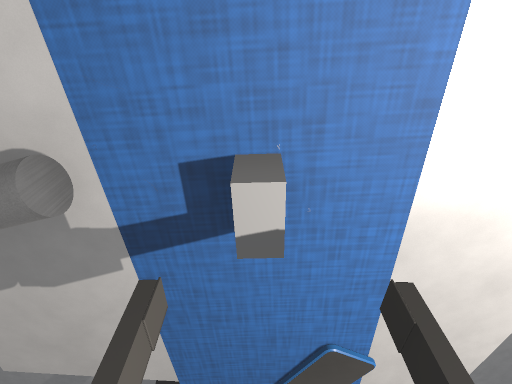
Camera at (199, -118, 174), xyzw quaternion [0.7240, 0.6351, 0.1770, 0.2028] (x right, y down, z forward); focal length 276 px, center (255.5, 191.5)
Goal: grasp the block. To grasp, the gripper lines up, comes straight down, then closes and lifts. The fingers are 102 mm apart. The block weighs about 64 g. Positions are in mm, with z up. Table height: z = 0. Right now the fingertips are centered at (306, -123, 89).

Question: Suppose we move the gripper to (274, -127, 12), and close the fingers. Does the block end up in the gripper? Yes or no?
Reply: Yes
